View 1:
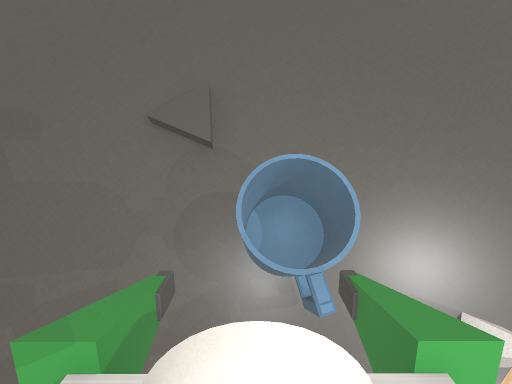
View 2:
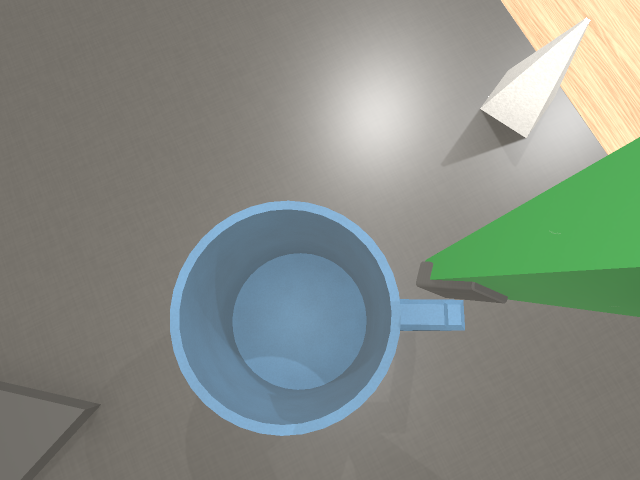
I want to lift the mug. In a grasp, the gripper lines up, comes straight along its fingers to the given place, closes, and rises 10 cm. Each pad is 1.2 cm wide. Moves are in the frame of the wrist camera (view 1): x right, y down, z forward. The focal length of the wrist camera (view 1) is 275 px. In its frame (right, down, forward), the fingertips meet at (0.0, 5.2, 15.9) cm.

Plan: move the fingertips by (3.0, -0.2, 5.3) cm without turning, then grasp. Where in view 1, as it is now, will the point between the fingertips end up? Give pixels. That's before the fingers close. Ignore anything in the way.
(294, 257)

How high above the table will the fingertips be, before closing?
6.1 cm

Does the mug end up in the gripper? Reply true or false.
true
